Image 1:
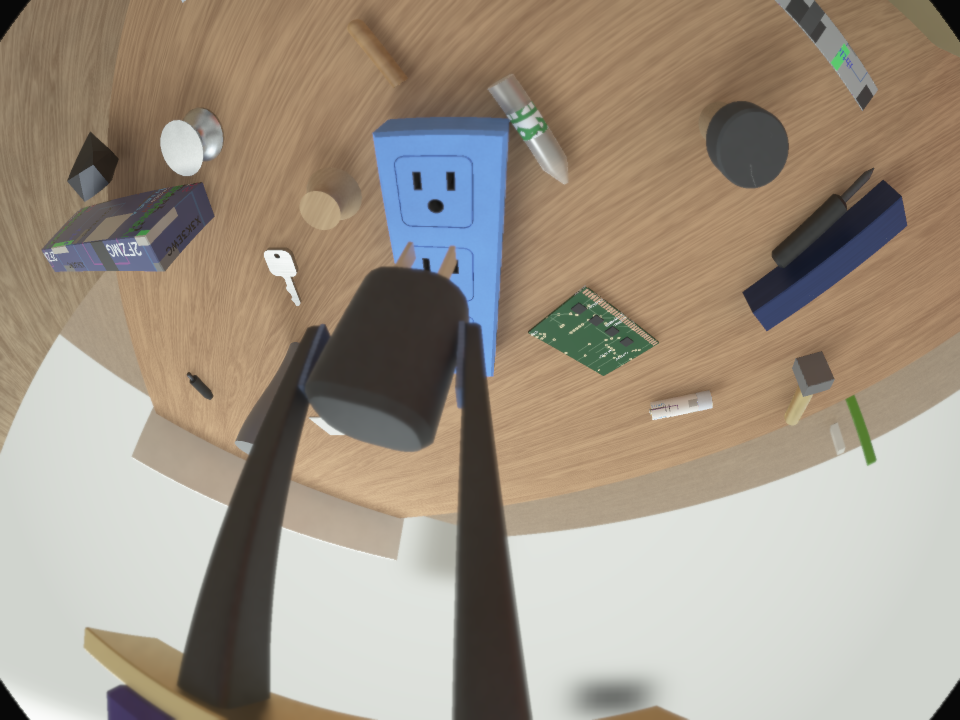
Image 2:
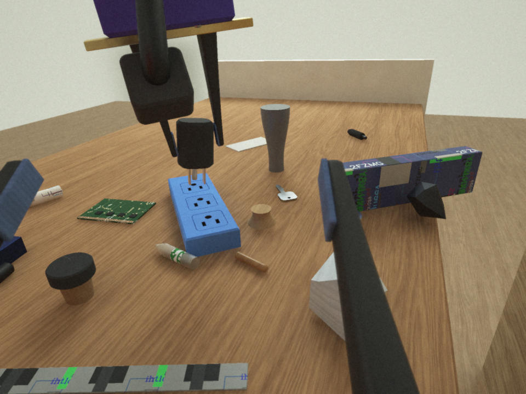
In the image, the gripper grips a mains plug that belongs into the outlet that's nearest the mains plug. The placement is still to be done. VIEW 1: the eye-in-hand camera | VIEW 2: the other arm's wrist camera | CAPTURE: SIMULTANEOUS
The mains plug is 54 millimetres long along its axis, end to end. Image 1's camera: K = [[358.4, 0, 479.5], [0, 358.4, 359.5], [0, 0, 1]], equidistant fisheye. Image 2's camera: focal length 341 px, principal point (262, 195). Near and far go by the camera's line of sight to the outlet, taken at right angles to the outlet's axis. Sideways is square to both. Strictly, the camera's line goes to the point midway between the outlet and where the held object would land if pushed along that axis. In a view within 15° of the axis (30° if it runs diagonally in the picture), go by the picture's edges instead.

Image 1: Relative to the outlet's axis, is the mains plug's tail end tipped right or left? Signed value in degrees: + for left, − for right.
+5.2

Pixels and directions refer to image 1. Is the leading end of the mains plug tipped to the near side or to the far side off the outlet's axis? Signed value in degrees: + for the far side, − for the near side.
-4.5

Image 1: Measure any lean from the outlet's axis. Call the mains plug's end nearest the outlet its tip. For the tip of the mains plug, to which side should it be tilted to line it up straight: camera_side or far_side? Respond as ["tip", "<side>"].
["tip", "far_side"]

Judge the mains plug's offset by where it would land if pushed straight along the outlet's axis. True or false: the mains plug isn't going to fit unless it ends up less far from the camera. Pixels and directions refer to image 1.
True

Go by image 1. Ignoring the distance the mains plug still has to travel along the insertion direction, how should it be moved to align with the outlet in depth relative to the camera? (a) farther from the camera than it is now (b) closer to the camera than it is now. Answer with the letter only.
b

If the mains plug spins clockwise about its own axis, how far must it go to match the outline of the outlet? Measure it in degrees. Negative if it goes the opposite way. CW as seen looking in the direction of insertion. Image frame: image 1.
+1.0
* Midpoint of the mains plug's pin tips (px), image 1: (434, 264)
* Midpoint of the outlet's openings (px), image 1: (434, 193)
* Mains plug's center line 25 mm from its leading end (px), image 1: (406, 326)
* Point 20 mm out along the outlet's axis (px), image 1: (422, 219)
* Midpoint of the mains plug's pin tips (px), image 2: (195, 181)
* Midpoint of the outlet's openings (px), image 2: (209, 219)
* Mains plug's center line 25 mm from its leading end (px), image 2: (195, 154)
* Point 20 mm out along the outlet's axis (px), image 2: (207, 200)
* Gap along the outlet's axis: 37.9 mm
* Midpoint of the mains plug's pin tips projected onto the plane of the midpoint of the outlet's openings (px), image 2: (200, 219)
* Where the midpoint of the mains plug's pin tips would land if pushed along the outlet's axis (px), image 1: (454, 204)
